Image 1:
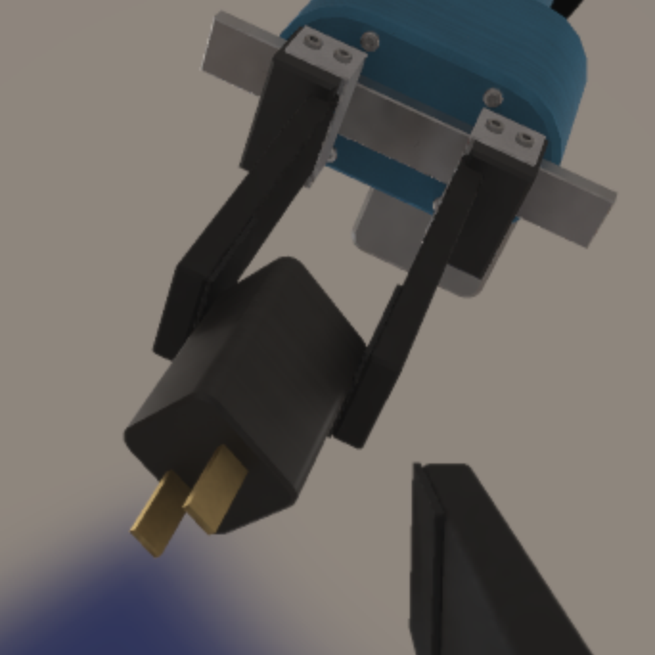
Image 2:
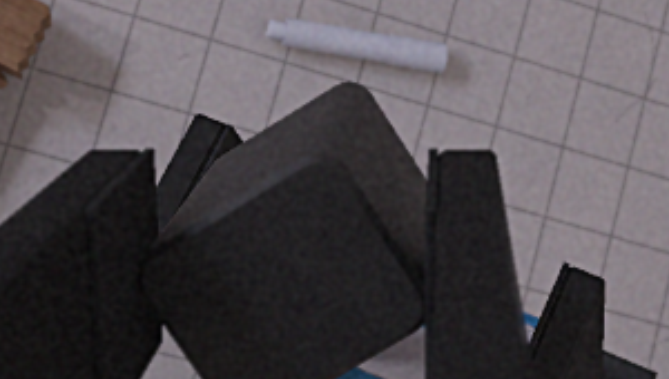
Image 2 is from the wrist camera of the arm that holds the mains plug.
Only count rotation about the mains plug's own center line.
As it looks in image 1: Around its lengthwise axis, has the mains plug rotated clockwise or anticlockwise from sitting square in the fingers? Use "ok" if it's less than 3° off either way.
Clockwise
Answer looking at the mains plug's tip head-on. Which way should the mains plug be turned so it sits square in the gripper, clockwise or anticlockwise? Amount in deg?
Anticlockwise, 31.9°
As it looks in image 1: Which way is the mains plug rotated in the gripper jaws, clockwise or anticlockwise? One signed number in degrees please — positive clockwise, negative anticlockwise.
+31.9
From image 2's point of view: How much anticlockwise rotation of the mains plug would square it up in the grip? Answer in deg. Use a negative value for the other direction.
-31.9
